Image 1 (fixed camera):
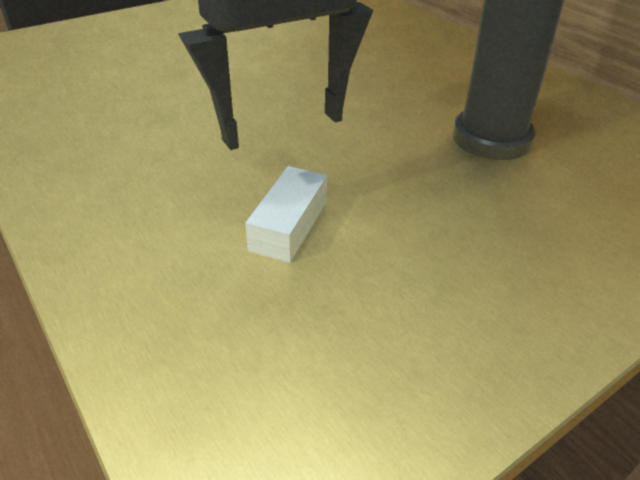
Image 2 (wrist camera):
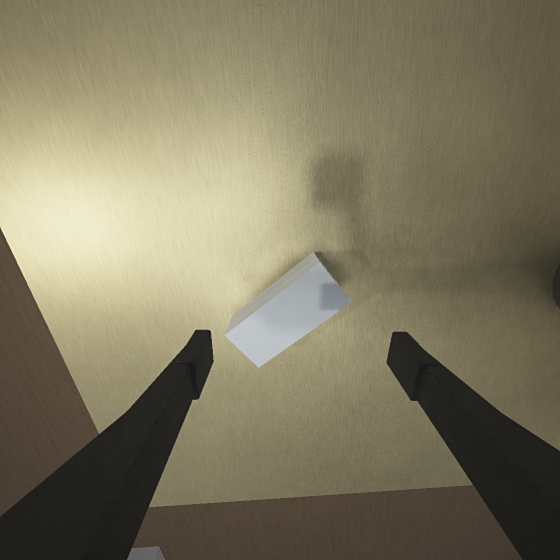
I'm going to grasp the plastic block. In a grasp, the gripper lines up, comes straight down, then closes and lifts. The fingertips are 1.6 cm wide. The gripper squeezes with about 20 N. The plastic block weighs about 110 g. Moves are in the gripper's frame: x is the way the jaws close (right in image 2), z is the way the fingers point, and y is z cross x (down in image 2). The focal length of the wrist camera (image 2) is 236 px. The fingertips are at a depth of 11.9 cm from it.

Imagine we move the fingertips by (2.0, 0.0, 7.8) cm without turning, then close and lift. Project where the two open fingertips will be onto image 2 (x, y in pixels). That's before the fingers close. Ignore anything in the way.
(262, 289) and (371, 290)

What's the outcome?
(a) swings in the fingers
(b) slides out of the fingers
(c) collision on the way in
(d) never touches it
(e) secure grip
c

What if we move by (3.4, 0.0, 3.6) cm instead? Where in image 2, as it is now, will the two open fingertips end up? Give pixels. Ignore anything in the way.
(279, 313) and (415, 315)

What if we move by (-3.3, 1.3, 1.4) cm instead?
(163, 351) and (318, 352)

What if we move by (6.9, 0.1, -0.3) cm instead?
(350, 351) and (527, 353)

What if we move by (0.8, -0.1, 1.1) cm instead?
(232, 333) and (394, 335)

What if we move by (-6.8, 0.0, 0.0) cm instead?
(76, 345) and (255, 347)

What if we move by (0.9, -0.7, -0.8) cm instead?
(226, 344) and (417, 345)

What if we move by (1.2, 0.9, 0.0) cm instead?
(237, 361) and (408, 362)

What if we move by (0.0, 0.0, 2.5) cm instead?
(223, 321) and (370, 322)
